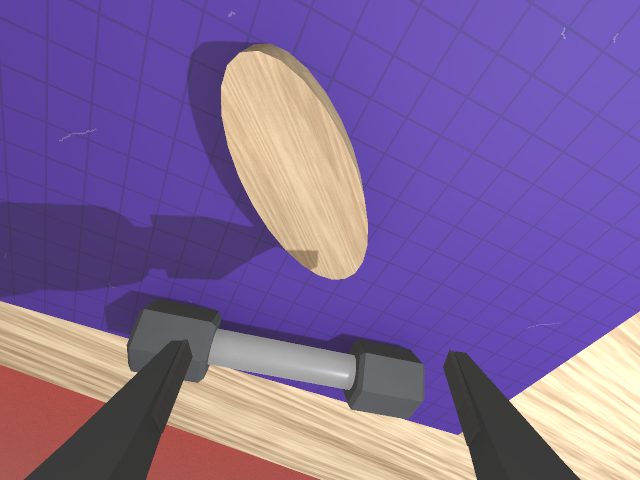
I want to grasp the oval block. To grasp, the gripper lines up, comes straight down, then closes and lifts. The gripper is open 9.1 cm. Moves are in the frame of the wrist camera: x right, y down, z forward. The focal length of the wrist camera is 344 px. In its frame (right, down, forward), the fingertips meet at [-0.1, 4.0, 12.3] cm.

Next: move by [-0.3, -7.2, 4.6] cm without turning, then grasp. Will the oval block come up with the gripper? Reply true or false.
true

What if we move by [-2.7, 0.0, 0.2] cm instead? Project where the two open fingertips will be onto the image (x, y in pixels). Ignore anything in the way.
[117, 346] and [368, 356]

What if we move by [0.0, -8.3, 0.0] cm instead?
[189, 115] and [444, 125]

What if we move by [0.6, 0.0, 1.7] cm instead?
[221, 334] and [445, 343]

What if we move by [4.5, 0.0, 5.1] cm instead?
[317, 316] and [497, 323]
